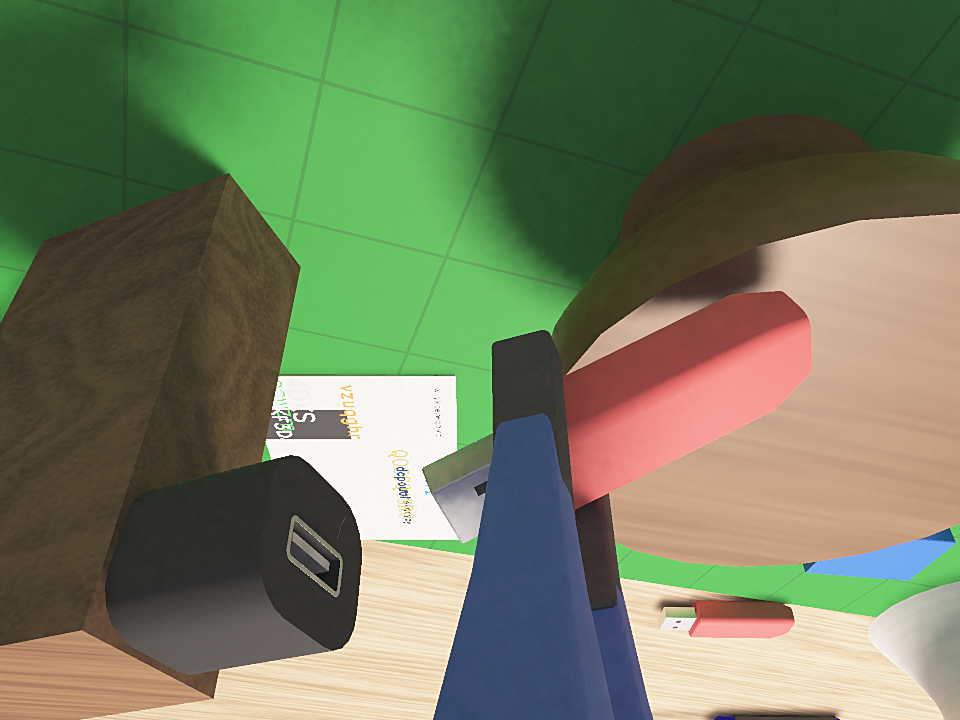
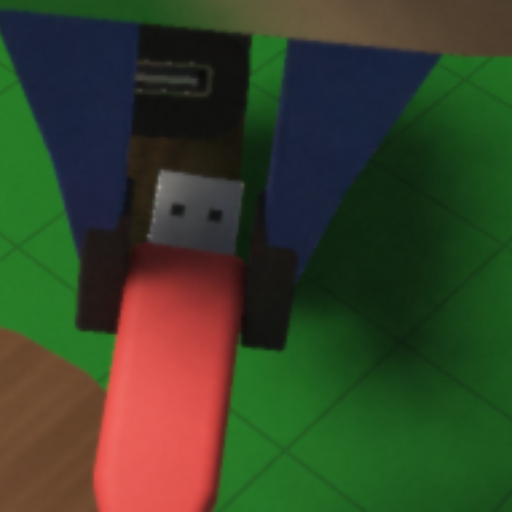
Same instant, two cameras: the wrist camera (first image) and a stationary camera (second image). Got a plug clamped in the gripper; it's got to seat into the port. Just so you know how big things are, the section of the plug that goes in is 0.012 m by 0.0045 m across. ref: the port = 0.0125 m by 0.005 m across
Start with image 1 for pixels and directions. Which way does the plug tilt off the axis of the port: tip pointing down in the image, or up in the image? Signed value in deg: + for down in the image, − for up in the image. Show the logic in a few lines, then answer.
Tip at (441,507)
30 mm back along its center line: (656,401)
If it were straight, that would be at (682,455)
The difference has a component of 62.4 px up in the image
At about 8.38 px/mm, that's 62.4 / 8.38 = 7.4 mm
Its back end leans asin(7.4 / 30) = 14° that way, so its tip points down in the image
Final answer: 14
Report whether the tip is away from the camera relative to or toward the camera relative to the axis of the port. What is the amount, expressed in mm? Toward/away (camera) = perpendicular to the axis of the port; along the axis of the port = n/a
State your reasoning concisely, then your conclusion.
Image 1: tip at (441,507), port at (315,557)
Image 2: tip at (201,182), port at (165,78)
Let g be the gap along the axis, d the offset away from image 1's camera, and s the offset downward in image 1
s ≈ -3.0 mm
In image 1 it looks 16.0 mm out along the axis: 0.87 g + 0.5 d + 0.01 s = 16.0
In image 2 it looks 5.9 mm across the axis (right is positive): -0.84 d - 0.54 s = 5.9
Solving: g = 21.4 mm, d = -5.1 mm
Final answer: toward, 5.1 mm
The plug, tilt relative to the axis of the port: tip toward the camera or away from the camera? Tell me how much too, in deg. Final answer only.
toward, 16°
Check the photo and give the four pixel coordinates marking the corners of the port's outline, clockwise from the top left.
(294,519), (340,559), (336,592), (288,553)
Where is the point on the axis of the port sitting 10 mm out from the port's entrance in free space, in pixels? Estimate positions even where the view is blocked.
(381,543)
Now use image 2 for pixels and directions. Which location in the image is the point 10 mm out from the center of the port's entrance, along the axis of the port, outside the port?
(162,124)
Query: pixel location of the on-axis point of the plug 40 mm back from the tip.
(159,462)
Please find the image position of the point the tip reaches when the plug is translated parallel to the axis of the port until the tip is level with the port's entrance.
(204,79)
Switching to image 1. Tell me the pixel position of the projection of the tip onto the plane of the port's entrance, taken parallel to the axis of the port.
(292,539)
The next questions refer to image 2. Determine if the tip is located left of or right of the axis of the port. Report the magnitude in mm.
right, 5.9 mm
